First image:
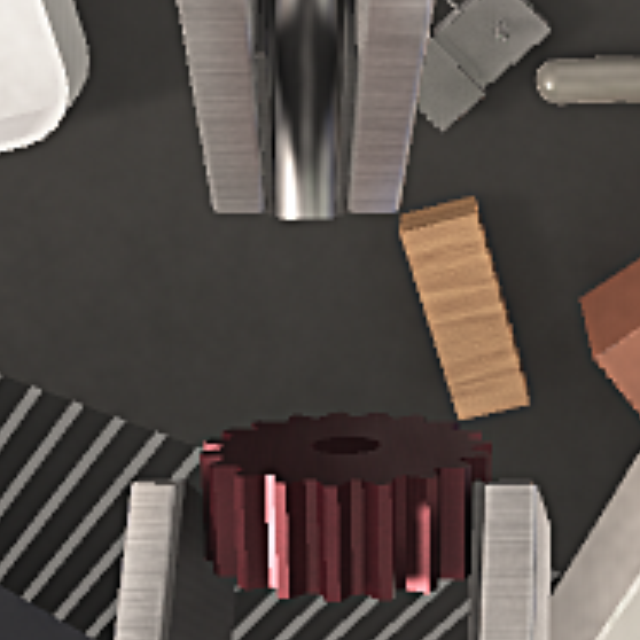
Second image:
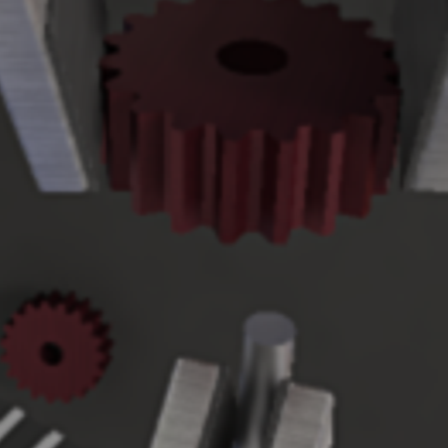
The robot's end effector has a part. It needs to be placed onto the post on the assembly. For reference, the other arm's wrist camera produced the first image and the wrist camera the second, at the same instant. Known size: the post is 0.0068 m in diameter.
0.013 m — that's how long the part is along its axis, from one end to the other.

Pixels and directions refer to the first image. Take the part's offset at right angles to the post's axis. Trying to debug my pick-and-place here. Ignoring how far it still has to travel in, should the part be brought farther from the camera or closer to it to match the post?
Farther
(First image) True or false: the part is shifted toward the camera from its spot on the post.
True
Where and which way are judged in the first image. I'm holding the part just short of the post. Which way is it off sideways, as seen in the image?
Right.
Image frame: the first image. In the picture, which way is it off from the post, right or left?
right
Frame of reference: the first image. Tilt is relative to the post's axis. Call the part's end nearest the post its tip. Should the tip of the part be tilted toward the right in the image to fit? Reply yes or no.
yes
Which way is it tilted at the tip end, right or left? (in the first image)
left
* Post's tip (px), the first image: (306,216)
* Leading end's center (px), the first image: (346,445)
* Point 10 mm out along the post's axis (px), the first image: (306,301)
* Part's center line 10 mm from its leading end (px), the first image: (347,524)
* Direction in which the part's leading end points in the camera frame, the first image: [-0.03, -0.99, -0.15]
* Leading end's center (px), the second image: (247,154)
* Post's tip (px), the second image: (270,328)
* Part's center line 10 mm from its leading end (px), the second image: (251,82)
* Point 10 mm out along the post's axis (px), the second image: (276,270)
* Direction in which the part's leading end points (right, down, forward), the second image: [-0.04, 0.77, 0.63]
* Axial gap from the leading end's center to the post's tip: 27.3 mm
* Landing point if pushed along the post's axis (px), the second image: (232,326)
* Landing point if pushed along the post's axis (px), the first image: (347,217)
